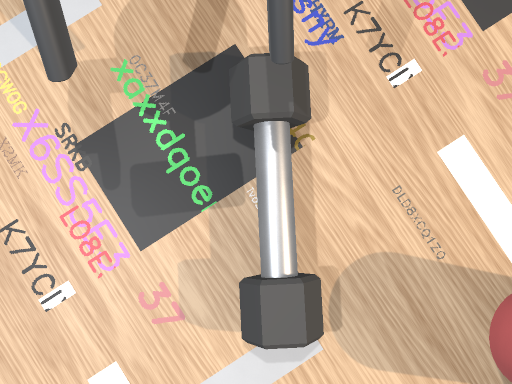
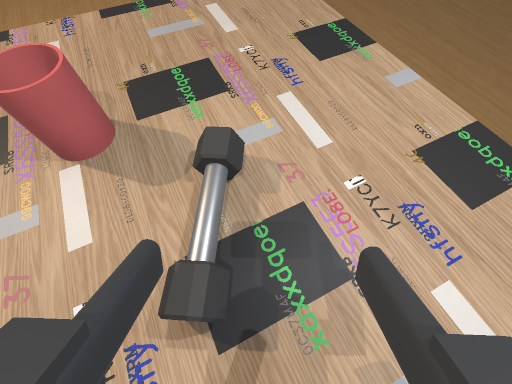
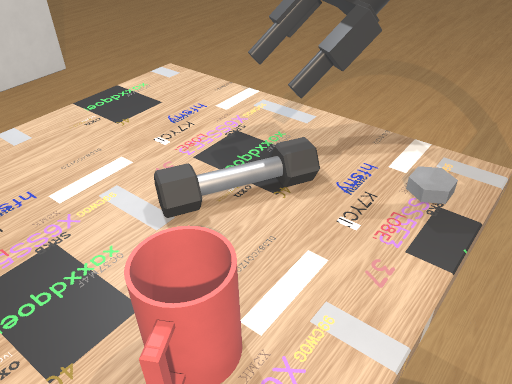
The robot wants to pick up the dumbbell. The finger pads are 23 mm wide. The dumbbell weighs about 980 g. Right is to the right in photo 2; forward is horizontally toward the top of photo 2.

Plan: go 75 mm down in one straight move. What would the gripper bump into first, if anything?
The dumbbell
